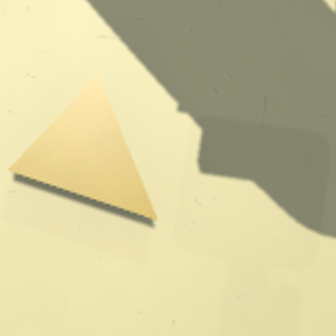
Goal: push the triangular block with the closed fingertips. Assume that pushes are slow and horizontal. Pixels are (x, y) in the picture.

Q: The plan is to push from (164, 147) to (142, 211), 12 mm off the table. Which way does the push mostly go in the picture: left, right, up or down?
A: down

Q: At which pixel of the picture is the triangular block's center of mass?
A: (87, 155)

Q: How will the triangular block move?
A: It slides, and turns clockwise by about 30° (seen from above).
